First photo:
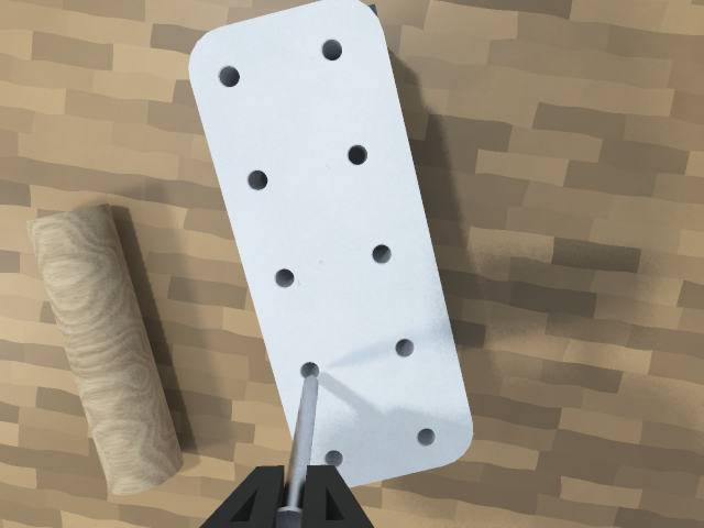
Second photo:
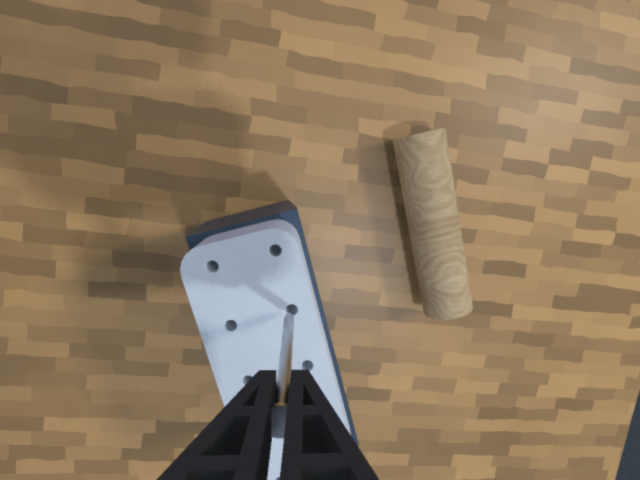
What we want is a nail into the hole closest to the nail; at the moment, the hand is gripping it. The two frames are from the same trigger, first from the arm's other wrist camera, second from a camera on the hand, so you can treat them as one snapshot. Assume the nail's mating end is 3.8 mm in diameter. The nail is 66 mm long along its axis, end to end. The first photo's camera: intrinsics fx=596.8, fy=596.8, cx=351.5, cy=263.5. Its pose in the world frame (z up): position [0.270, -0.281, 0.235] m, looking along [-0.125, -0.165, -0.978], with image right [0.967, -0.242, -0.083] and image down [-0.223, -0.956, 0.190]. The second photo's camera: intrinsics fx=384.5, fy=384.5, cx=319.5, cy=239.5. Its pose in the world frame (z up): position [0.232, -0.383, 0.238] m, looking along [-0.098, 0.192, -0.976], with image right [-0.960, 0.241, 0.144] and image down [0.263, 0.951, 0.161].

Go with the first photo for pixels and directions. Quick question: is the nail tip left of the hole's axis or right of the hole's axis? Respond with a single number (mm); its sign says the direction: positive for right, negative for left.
0.7
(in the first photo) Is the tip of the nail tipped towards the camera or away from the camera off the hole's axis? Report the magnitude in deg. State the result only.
away, 0.1°
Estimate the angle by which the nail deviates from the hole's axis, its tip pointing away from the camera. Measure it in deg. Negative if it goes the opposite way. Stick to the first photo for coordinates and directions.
0.1
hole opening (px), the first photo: (310, 371)
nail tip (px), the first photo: (312, 375)
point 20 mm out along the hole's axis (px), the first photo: (304, 402)
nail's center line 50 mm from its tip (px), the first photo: (297, 479)
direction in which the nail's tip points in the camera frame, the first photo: [-0.01, -0.17, 0.99]
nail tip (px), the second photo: (289, 312)
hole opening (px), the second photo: (291, 310)
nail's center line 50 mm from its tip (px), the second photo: (283, 383)
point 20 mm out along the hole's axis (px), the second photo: (290, 331)
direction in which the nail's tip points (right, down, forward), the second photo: [-0.05, -0.18, 0.98]
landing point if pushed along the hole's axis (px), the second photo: (289, 310)
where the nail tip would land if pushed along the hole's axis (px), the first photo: (312, 371)
